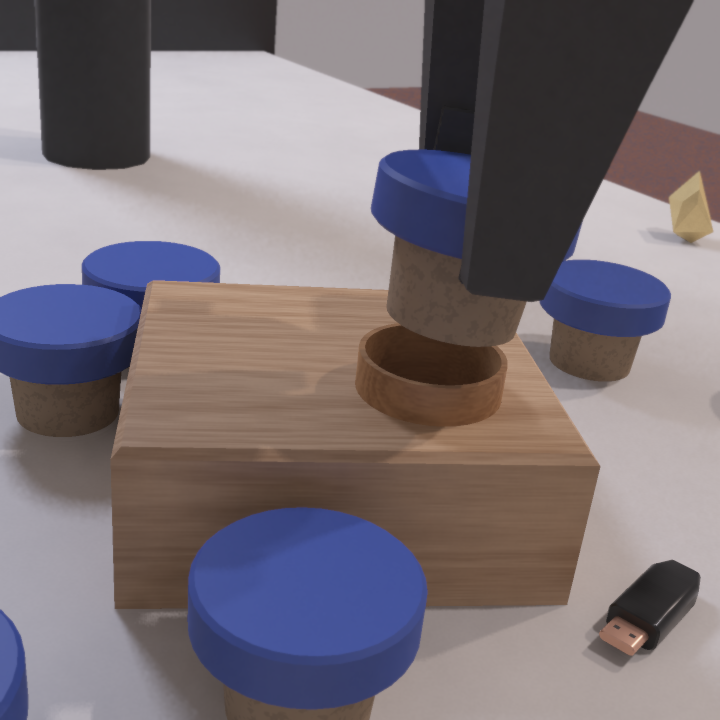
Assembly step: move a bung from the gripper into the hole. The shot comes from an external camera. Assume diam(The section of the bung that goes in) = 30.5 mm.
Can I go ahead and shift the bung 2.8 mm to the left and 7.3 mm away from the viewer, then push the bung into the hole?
No. Swing the bung's top 4° to the left and 2° toward the viewer, pivoting on its lower end. Then make that move, and push it straight in.

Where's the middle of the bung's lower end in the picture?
[450, 318]

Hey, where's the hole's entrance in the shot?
[433, 353]

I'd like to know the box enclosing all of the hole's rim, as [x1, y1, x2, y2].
[365, 324, 501, 385]

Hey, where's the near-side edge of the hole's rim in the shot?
[428, 383]

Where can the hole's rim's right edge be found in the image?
[501, 362]

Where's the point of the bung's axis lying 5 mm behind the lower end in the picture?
[455, 297]

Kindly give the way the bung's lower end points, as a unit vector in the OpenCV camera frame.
[-0.17, 0.90, 0.41]

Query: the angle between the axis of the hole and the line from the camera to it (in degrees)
65°

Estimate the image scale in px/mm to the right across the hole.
4.4

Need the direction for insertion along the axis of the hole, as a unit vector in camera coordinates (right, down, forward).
[-0.09, 0.89, 0.44]

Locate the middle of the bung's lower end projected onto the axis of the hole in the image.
[440, 304]

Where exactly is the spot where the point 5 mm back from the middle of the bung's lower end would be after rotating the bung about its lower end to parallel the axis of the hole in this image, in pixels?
[454, 297]
